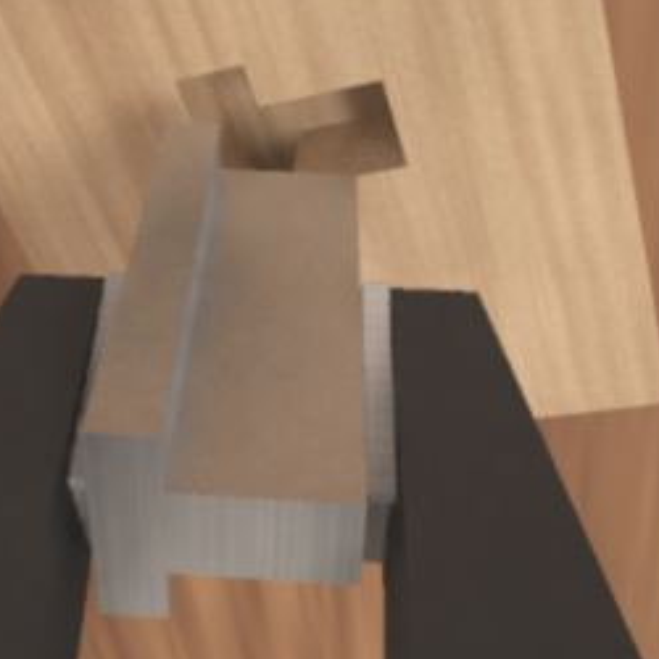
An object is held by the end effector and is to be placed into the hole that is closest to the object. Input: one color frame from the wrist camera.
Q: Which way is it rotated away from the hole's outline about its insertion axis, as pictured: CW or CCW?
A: CW
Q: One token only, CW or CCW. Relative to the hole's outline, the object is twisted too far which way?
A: CW
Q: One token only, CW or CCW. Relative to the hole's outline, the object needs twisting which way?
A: CCW
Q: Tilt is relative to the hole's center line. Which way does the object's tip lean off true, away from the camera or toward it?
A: Away
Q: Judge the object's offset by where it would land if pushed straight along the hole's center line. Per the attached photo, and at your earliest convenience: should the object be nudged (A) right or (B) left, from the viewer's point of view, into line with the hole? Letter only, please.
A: A
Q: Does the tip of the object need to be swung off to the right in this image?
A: Yes.
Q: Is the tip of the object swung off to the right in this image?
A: No.
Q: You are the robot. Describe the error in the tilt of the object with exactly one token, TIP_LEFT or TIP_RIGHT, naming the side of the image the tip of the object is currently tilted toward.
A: TIP_LEFT
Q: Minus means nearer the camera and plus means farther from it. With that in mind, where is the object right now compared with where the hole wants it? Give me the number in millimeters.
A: +1.8 mm
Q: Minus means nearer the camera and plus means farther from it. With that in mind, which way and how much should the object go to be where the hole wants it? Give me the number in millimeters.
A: -1.8 mm
